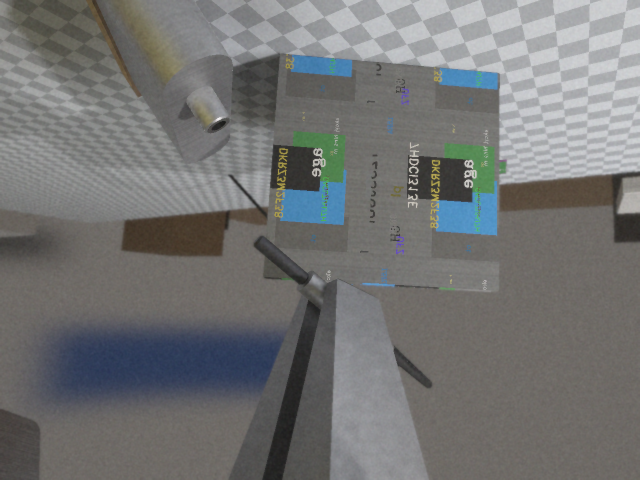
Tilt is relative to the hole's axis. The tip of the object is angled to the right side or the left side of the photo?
It is angled to the left side.
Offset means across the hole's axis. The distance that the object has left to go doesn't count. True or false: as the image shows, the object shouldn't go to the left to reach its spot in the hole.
True
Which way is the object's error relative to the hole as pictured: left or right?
Left
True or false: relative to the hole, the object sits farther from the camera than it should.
False
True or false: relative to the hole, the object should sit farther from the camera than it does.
True
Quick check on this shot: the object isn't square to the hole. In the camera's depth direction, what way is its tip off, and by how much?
Toward the camera, 12°
